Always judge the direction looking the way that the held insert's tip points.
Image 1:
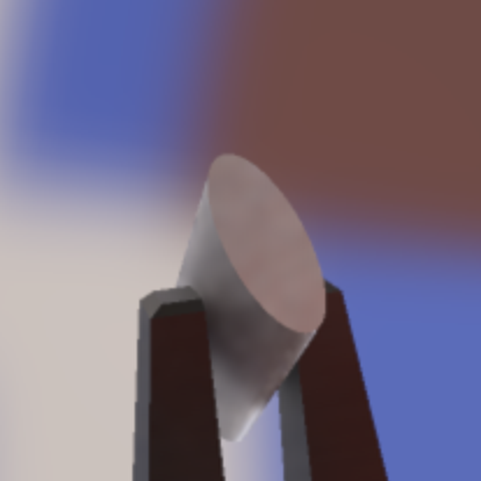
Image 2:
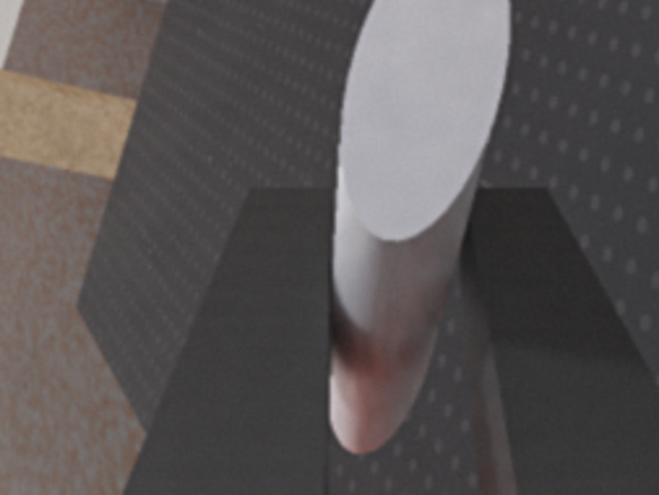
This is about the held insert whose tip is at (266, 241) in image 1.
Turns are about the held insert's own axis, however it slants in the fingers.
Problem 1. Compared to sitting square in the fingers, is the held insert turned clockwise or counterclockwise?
clockwise
